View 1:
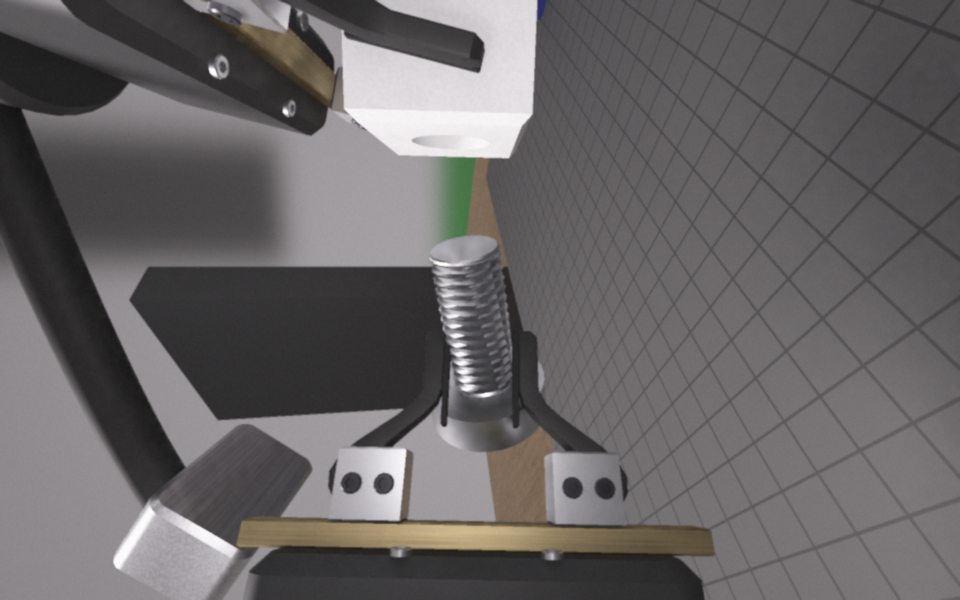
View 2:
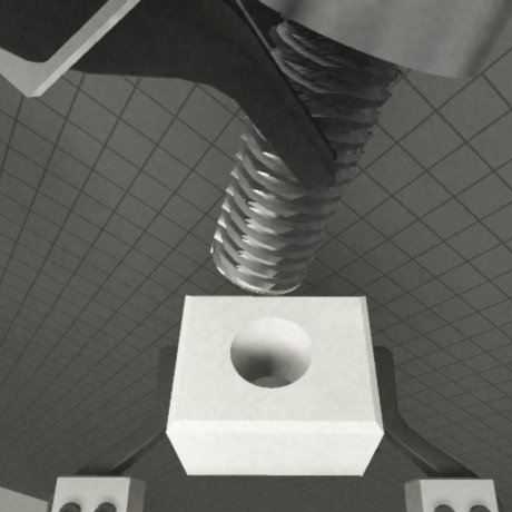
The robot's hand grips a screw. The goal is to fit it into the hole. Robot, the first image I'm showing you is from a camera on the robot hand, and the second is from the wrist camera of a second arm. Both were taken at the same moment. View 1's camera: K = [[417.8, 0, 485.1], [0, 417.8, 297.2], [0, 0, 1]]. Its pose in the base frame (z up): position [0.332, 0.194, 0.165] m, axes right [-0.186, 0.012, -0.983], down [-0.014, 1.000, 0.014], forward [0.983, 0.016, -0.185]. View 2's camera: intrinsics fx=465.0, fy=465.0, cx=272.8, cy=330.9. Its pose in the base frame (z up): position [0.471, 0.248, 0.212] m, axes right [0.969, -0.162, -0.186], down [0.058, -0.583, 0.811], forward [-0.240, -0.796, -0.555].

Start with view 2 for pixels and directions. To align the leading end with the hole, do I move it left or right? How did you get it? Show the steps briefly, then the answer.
Leading end at [258, 262], hole at [271, 351]
Gap along the axis ≈ 27.3 mm
Pushed straight in, it lands at [261, 336]
Its miss has a component of 9.8 px left
Scale that way ≈ 4.04 px/mm
Offset = 9.8 / 4.04 = 2.4 mm
=> right

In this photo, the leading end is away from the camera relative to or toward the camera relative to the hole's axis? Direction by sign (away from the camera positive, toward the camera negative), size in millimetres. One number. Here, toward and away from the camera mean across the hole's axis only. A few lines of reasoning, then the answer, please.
View 2: leading end at [258, 262], hole at [271, 351]
View 1: leading end at [464, 247], hole at [450, 142]
Let g be the gap along the axis, d the offset away from view 2's camera, and s the offset to the right in view 2
s ≈ -2.4 mm
In view 2 it looks 17.9 mm out along the axis: 0.52 g + 0.85 d + 0.02 s = 17.9
In view 1 it looks 26.4 mm out along the axis: 0.98 g - 0.02 d + 0.17 s = 26.4
Solving: g = 27.4 mm, d = 4.3 mm
=> 4.3

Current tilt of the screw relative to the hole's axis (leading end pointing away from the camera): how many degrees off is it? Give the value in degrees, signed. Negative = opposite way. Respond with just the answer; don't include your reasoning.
-8

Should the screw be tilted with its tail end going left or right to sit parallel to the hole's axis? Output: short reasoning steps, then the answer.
Leading end at [258, 262]
30 mm back along its center line: [312, 118]
If it were straight, that would be at [252, 123]
The difference has a component of 60.7 px right
At about 6.56 px/mm, that's 60.7 / 6.56 = 9.3 mm
Its tail end leans asin(9.3 / 30) = 18° that way, so its leading end points left
=> left
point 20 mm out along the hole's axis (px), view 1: [449, 219]
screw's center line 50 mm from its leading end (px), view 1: [486, 390]
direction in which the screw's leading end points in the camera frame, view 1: [-0.12, -0.88, -0.47]
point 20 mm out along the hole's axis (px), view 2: [271, 301]
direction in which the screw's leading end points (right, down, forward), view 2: [-0.30, 0.65, 0.70]
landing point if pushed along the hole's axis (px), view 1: [465, 141]

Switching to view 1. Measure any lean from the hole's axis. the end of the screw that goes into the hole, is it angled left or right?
left

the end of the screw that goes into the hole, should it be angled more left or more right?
right

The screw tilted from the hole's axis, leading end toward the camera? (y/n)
yes

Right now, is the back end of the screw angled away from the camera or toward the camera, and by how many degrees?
Away from the camera, 17 degrees
